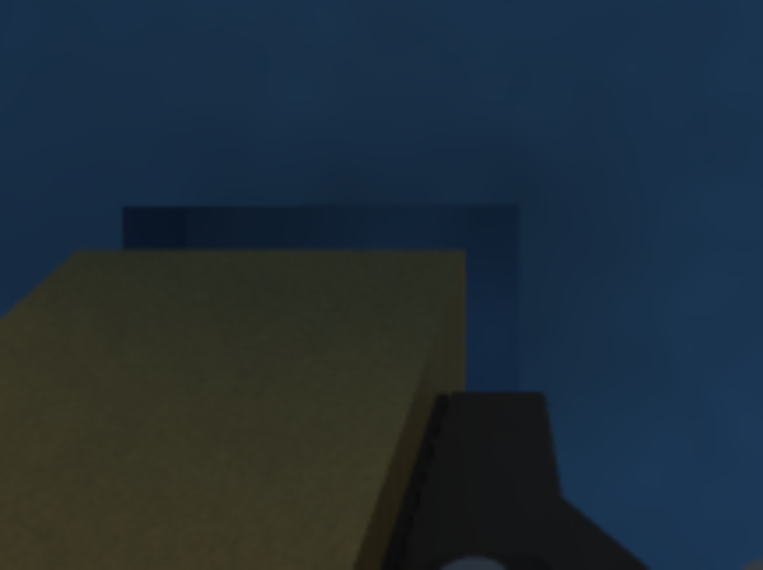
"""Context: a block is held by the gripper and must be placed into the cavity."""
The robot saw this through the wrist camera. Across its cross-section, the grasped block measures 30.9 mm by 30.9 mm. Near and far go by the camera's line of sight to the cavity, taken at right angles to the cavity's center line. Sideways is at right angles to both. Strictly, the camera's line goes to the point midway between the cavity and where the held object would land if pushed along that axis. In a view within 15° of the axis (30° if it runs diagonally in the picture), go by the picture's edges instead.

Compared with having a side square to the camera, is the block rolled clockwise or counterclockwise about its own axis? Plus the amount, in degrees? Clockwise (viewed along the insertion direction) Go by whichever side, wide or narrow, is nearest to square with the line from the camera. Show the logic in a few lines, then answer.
Across its leading end, its midline runs from (94, 436) to (457, 436)
Square to the camera, that would run from (115, 351) to (436, 521)
So it's rolled about 28° counterclockwise
=> counterclockwise, 28°

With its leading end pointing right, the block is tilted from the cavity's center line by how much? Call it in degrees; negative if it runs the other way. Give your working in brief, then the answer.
Leading end at (275, 436)
10 mm back along its center line: (221, 538)
If it were straight, that would be at (224, 541)
The difference has a component of 3.7 px left
At about 14.27 px/mm, that's 3.7 / 14.27 = 0.3 mm
Its tail end leans asin(0.3 / 10) = 2° that way, so its leading end points right
=> 2

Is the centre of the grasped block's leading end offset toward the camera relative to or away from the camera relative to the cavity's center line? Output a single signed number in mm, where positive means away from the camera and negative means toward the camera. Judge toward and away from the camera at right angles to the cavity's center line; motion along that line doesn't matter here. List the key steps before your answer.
Leading end at (275, 436), cavity at (322, 399)
Gap along the axis ≈ 12.0 mm
Pushed straight in, it lands at (323, 339)
Its miss has a component of 54.8 px toward the camera
Scale that way ≈ 10.7 px/mm
Offset = 54.8 / 10.7 = 5.1 mm
=> -5.1

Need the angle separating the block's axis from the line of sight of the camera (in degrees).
39°

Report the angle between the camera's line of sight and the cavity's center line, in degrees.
38°
